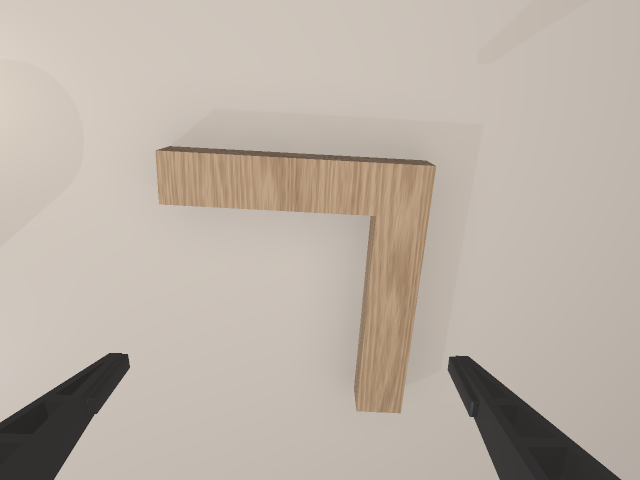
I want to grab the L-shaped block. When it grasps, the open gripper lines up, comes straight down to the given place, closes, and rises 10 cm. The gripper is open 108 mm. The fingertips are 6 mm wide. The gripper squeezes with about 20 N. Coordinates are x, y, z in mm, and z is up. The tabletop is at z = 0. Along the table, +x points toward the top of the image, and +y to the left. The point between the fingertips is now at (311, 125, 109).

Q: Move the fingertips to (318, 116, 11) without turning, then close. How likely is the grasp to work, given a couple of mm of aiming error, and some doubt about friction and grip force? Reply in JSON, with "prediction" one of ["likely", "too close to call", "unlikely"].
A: {"prediction": "unlikely"}

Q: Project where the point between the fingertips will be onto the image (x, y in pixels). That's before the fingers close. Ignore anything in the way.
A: (318, 246)
